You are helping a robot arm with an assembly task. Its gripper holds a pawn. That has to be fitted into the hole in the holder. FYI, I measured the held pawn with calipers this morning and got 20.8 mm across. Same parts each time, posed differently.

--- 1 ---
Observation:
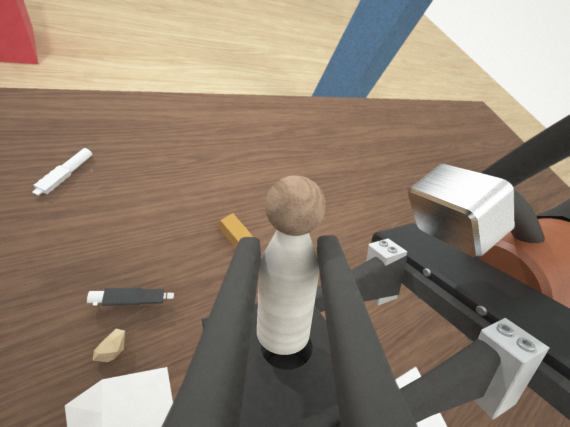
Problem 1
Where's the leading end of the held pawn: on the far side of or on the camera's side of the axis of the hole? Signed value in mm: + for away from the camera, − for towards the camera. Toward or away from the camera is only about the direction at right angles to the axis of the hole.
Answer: -3.0
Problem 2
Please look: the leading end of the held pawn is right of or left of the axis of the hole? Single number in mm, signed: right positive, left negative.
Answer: -1.7
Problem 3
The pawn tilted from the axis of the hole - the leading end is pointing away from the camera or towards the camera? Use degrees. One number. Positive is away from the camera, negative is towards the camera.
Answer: 0
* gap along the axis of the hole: 11.3 mm

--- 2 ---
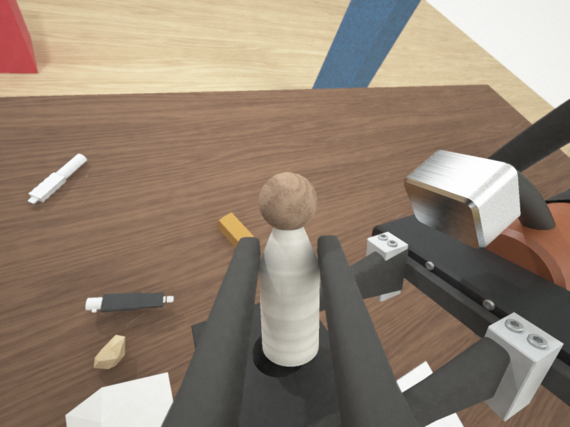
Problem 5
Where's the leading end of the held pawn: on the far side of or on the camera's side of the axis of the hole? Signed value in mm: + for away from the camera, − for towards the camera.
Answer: -4.3
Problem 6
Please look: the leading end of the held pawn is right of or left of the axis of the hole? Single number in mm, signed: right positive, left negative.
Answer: 4.4
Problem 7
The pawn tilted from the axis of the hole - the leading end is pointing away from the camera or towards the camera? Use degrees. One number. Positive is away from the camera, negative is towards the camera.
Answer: -11
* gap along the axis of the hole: 8.5 mm

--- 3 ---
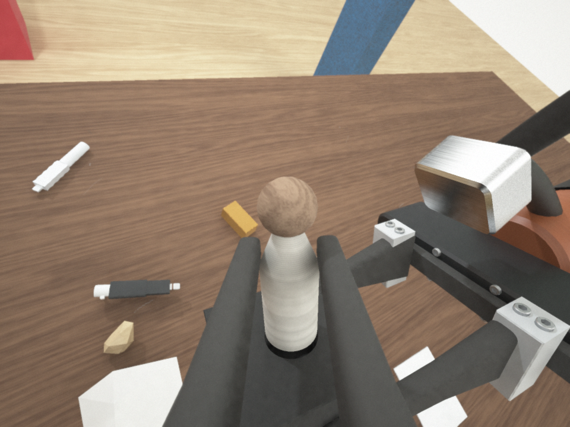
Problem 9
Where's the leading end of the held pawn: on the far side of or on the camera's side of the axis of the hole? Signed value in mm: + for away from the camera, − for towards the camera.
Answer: 0.0
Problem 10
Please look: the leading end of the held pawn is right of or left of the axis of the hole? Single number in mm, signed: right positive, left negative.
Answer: 0.0
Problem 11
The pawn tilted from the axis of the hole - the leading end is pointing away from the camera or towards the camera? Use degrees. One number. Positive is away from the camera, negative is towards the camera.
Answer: 0
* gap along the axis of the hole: 3.3 mm

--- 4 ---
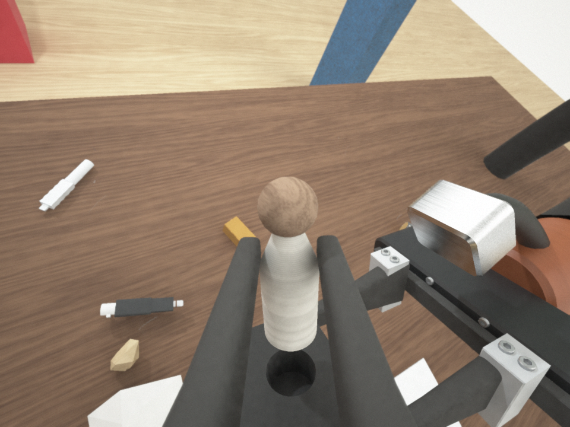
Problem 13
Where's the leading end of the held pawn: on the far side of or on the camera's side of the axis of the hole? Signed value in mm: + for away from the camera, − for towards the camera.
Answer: 2.3
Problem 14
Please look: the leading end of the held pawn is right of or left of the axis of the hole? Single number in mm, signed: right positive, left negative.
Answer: 0.5
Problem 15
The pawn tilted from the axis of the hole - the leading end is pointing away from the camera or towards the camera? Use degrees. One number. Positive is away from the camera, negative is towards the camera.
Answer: 0
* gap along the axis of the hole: 23.9 mm

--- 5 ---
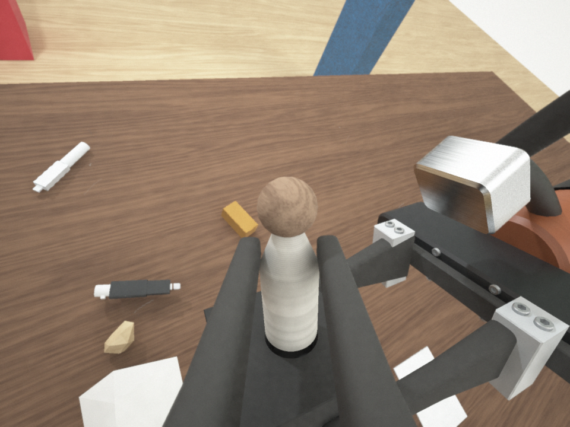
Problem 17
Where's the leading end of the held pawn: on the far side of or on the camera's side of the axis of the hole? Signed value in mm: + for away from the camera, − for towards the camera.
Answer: -0.4
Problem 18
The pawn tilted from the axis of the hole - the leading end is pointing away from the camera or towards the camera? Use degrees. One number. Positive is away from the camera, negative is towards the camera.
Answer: 0
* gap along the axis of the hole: 3.6 mm

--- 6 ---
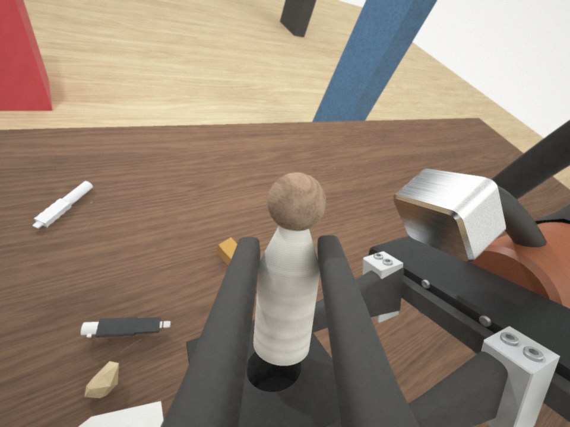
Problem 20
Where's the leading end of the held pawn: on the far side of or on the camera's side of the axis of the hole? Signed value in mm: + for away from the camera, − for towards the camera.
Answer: -2.1
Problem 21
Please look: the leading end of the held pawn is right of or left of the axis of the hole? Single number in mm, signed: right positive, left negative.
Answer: 3.4
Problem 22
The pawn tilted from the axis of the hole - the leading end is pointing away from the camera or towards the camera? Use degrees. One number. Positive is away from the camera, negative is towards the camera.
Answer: -3
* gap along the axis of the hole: 12.8 mm

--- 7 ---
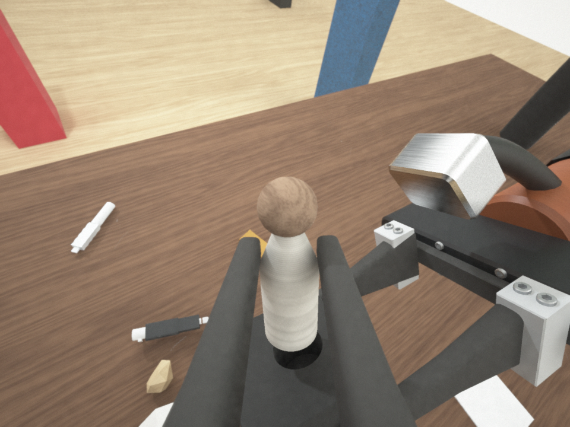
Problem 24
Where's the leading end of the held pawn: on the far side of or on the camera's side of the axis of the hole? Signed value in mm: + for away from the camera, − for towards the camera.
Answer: -2.8
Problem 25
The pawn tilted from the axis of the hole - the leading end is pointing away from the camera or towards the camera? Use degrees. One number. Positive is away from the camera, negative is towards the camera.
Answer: 7
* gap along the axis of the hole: 13.3 mm

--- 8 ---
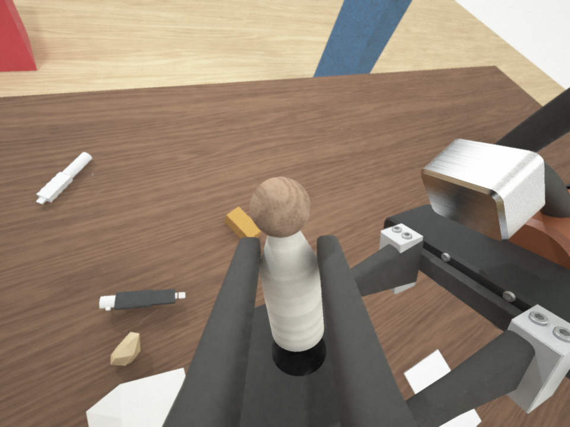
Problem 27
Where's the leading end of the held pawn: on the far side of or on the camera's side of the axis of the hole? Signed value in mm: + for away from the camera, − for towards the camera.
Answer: 4.7
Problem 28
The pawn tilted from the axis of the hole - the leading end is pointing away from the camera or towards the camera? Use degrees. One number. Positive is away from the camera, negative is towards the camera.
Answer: 0
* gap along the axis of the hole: 6.0 mm
